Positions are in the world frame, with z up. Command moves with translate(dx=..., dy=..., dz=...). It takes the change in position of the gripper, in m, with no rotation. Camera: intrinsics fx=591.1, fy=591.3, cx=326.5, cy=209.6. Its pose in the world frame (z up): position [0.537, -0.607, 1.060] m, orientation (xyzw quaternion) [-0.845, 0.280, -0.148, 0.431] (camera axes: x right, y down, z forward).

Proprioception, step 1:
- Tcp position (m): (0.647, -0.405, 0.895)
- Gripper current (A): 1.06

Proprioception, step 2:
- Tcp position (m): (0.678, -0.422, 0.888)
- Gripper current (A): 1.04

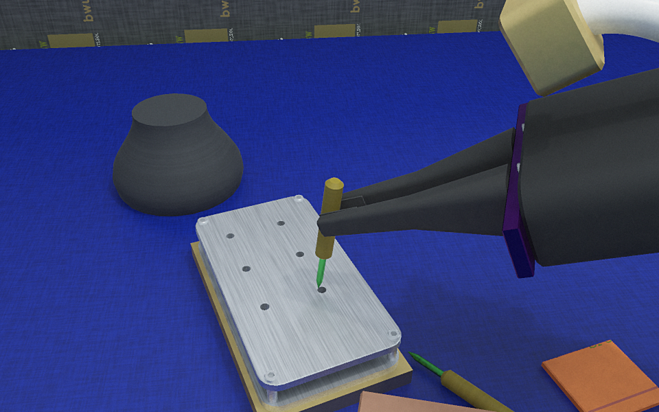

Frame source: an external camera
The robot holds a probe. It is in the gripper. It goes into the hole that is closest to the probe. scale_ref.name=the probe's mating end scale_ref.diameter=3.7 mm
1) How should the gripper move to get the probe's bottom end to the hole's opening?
translate(dx=0.003, dy=0.000, dz=-0.004)
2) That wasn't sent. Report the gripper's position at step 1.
(0.647, -0.405, 0.895)
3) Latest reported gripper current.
1.04 A
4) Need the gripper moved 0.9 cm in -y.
translate(dx=0.000, dy=-0.009, dz=0.000)
